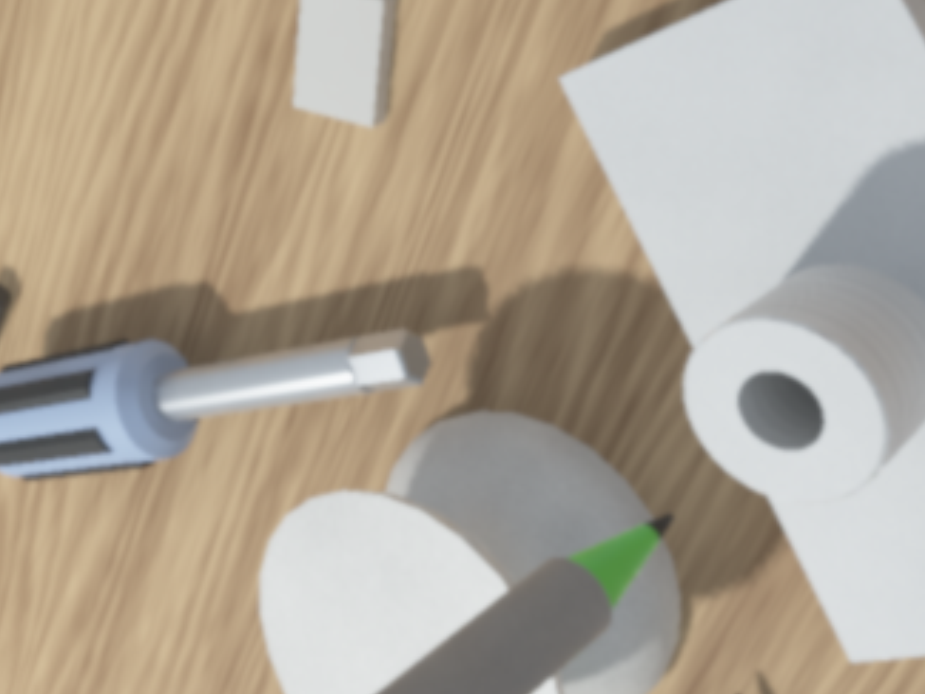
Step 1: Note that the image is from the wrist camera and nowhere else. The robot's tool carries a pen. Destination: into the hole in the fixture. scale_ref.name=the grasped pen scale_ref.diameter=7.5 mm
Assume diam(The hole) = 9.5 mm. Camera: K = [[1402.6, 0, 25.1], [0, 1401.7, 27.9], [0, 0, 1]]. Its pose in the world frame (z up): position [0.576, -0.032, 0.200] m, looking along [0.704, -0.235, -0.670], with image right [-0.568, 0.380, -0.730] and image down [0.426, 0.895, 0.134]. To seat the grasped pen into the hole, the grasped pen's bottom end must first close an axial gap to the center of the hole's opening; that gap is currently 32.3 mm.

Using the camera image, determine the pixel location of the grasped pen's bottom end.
(670, 516)

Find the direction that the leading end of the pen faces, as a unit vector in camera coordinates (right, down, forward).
[0.78, -0.22, 0.58]

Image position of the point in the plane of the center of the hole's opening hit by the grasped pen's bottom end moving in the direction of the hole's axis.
(788, 414)

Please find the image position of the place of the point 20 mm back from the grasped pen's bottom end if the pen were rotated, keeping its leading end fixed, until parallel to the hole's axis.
(577, 598)

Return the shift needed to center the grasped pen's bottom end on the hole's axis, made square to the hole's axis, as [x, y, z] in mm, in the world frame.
[0.7, -0.6, 0.0]

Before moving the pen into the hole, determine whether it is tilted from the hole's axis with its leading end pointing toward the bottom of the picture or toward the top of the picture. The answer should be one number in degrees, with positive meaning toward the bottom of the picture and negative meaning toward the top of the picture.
-5.8

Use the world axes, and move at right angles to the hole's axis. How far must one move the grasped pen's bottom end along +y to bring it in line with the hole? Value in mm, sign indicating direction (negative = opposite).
-0.6

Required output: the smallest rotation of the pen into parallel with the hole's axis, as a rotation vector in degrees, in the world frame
[2, -7, 0]

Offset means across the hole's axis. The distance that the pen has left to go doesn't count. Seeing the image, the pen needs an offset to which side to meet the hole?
The left

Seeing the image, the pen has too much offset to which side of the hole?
The right

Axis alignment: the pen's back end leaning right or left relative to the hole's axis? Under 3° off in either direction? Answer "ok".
Left

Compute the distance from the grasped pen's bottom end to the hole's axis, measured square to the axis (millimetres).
0.9

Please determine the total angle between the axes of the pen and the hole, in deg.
7.7
